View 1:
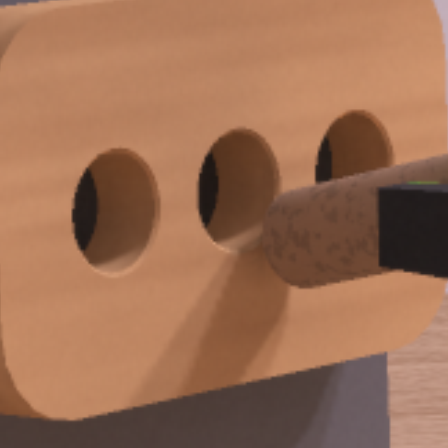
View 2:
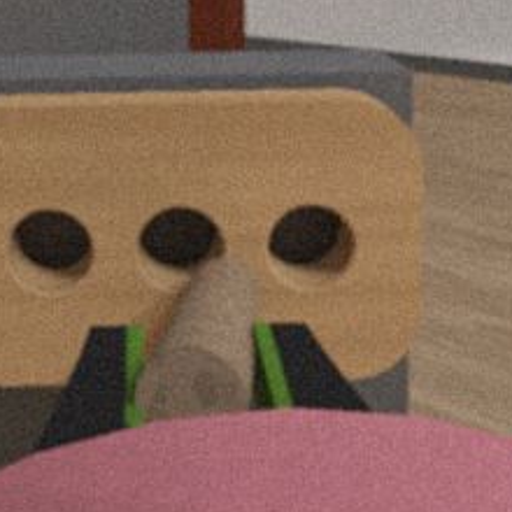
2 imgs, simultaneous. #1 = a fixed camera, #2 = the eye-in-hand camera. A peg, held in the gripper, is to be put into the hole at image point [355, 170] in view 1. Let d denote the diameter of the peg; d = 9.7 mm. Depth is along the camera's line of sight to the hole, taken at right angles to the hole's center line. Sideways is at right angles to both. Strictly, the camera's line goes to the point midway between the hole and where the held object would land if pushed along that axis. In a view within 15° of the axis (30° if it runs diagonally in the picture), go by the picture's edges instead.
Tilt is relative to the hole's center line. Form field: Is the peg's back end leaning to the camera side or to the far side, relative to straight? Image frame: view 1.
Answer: The back end leans 12° to the camera side.
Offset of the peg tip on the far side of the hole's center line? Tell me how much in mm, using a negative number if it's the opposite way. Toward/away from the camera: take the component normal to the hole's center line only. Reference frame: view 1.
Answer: -11
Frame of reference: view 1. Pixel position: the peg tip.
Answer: (302, 239)
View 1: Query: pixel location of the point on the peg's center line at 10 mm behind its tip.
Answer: (368, 224)
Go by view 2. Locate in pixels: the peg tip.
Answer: (224, 296)
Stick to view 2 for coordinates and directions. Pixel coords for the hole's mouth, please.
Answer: (311, 247)
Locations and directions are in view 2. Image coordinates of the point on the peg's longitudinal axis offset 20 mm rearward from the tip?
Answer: (210, 341)
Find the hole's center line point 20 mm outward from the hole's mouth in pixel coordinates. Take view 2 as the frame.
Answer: (348, 320)
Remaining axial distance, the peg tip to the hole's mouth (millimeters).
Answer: 3 mm
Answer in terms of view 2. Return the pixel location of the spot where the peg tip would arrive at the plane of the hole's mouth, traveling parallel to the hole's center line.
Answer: (222, 286)
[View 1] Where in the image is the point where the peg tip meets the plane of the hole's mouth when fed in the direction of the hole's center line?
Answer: (279, 237)
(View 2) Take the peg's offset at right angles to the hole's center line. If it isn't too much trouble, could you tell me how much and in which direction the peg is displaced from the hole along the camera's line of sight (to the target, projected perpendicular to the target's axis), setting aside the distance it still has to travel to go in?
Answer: 1 mm away from the camera
